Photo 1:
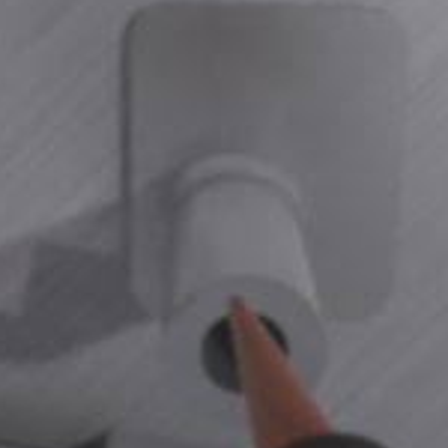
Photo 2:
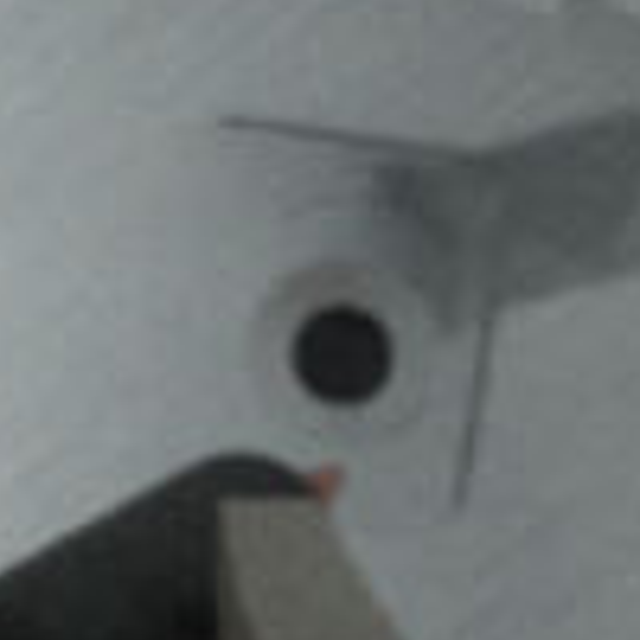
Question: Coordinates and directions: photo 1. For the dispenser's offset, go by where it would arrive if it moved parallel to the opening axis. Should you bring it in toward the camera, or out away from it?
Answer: Out away from it
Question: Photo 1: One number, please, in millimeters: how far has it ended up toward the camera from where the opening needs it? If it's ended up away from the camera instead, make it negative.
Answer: +11.3 mm
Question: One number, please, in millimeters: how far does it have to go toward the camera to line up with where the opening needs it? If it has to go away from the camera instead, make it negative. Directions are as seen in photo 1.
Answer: -11.3 mm
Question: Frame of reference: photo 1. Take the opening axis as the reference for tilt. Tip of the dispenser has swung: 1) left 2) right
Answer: 1
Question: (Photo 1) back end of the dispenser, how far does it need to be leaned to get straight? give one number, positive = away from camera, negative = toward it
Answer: -7°
